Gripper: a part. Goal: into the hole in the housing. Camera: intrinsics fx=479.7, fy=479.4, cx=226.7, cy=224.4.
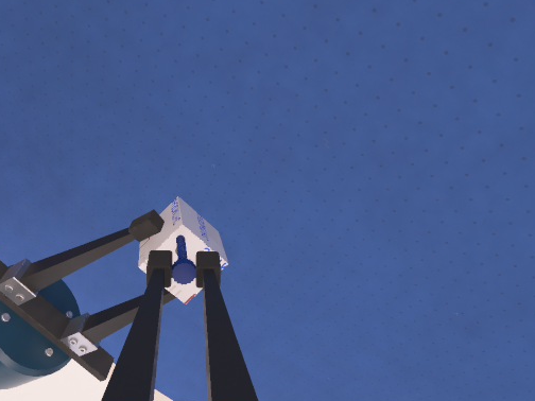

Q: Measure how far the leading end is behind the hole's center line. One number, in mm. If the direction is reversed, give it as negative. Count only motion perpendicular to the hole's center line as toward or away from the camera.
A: -8.4
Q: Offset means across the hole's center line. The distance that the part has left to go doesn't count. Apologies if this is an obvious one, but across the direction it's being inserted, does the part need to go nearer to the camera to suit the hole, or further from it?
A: further
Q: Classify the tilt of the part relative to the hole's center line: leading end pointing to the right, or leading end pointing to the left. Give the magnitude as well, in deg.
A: Right, 1°
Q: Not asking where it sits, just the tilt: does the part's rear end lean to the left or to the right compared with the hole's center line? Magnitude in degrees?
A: Left, 1°
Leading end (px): (180, 238)
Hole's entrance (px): (180, 250)
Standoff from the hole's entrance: 5.6 mm
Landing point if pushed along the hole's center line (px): (179, 233)
